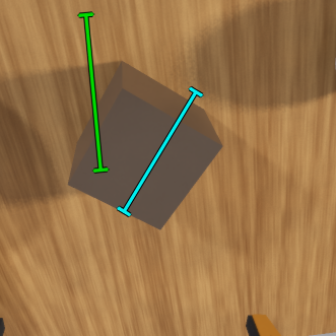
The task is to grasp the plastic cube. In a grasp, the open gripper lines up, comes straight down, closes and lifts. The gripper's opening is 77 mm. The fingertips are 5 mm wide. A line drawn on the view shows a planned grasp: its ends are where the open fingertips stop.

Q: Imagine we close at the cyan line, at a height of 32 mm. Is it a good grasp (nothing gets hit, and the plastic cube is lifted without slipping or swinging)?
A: Yes
